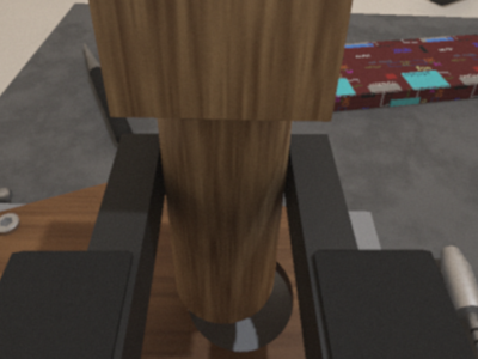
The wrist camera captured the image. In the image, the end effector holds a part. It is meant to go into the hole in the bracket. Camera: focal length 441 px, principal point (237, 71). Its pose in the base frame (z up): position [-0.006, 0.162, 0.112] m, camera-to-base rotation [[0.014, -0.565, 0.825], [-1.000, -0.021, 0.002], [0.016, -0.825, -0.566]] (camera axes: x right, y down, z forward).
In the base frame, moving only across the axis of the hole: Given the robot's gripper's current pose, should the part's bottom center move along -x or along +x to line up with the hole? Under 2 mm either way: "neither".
-x
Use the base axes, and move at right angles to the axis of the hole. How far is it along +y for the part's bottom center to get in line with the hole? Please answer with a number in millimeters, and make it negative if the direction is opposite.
-4.2
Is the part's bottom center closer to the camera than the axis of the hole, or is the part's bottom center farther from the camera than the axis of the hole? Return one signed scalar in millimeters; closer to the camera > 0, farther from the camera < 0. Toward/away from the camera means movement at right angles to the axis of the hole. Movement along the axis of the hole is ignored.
-4.0
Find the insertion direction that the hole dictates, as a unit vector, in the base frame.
[0.00, 0.00, -1.00]
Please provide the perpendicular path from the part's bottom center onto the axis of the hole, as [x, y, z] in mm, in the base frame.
[-4.0, -4.2, 0.0]
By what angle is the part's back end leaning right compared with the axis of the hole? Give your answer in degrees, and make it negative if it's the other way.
0
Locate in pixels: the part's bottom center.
(225, 272)
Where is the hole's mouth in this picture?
(240, 293)
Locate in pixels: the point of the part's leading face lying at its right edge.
(274, 273)
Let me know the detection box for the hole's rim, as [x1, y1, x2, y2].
[187, 246, 293, 351]
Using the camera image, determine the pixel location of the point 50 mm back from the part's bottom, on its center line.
(225, 134)
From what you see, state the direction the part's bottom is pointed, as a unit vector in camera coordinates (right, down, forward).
[-0.02, 0.82, 0.57]
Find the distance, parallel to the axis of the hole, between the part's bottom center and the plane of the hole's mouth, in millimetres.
3.0 mm
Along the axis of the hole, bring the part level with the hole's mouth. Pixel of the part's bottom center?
(225, 279)
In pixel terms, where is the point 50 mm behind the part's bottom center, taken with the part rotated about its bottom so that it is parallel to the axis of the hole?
(225, 134)
